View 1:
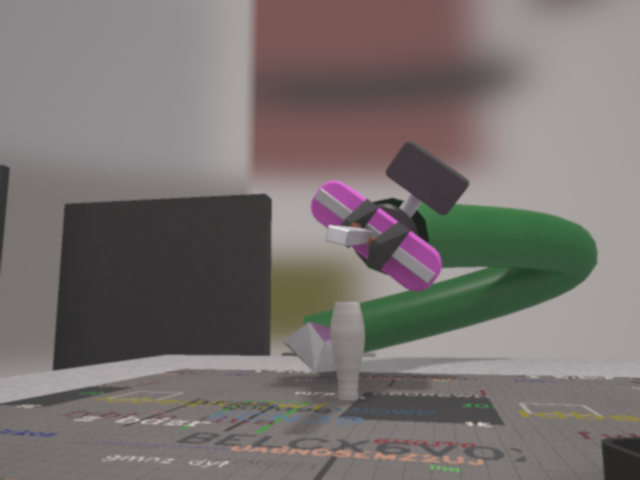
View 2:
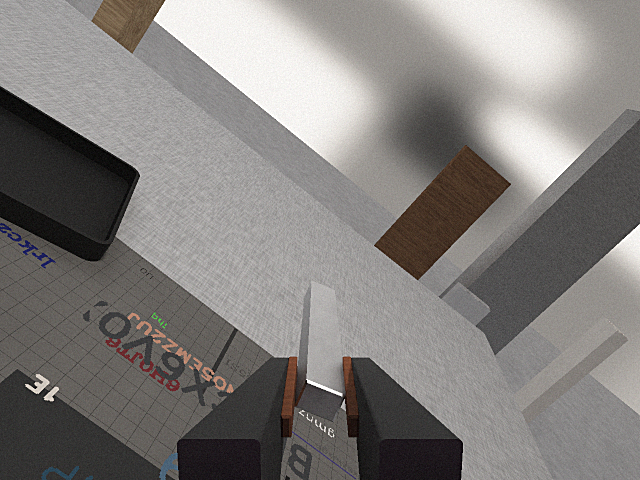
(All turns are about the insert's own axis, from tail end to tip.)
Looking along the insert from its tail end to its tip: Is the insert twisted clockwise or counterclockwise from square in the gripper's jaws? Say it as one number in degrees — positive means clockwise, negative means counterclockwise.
+23

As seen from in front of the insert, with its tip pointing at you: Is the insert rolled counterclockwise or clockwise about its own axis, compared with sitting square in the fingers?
counterclockwise

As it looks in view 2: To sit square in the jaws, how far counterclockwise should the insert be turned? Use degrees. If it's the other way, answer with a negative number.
+23
